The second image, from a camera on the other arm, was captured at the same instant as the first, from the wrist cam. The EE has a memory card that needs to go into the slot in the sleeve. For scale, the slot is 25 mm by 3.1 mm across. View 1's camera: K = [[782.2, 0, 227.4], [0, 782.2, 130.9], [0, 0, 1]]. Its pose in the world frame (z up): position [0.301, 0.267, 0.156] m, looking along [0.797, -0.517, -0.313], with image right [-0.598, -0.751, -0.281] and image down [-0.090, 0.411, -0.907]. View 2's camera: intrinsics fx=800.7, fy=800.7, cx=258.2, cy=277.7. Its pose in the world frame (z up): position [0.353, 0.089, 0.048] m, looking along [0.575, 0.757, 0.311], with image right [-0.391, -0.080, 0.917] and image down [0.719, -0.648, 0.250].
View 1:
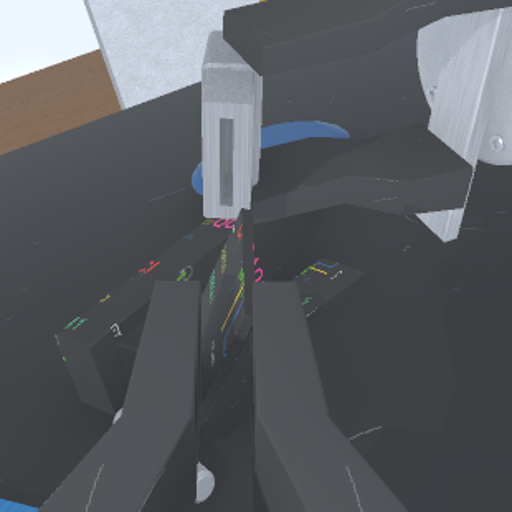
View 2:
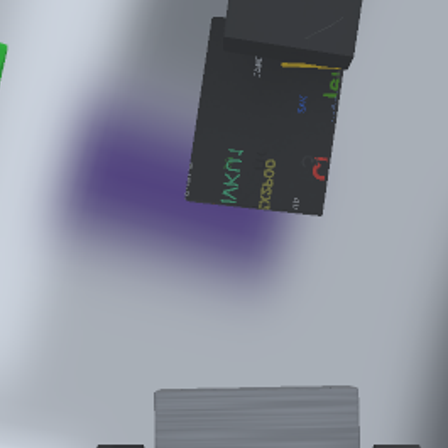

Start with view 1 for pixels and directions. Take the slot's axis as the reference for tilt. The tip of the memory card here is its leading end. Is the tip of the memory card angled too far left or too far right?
Too far left

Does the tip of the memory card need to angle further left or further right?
Further right

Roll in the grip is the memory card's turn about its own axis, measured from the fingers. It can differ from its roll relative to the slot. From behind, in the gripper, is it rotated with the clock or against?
with

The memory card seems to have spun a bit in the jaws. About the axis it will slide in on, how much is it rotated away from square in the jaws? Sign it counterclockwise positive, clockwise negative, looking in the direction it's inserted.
-20°

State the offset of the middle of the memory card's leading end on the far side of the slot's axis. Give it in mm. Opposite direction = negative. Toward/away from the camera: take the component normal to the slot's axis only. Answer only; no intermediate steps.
0

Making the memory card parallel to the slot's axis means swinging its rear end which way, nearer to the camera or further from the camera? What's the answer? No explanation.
Further

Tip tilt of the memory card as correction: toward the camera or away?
As correction, the tip should be tilted 10° toward the camera.

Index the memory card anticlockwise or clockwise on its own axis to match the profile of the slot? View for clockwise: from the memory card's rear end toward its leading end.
Anticlockwise

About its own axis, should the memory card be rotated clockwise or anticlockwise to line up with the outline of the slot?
Anticlockwise

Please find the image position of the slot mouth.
[226, 163]

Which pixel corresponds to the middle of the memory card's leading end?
[224, 257]

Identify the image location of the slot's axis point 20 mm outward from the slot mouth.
[219, 222]

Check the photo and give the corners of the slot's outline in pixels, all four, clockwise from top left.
[219, 118], [233, 118], [232, 206], [219, 205]

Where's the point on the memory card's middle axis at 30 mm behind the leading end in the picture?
[223, 364]

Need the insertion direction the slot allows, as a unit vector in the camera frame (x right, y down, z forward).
[0.07, -0.57, 0.82]

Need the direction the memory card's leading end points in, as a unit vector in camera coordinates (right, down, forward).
[0.00, -0.43, 0.90]

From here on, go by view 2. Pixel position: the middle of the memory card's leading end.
[251, 208]

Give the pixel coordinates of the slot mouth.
[255, 388]

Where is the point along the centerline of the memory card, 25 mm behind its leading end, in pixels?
[273, 61]

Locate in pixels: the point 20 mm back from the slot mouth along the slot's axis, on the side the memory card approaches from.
[253, 269]

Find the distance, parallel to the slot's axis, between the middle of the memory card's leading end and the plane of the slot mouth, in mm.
30 mm

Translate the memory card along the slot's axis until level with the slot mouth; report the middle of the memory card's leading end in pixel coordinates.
[255, 389]

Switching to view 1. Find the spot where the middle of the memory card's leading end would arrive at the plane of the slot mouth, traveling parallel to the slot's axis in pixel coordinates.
[234, 165]
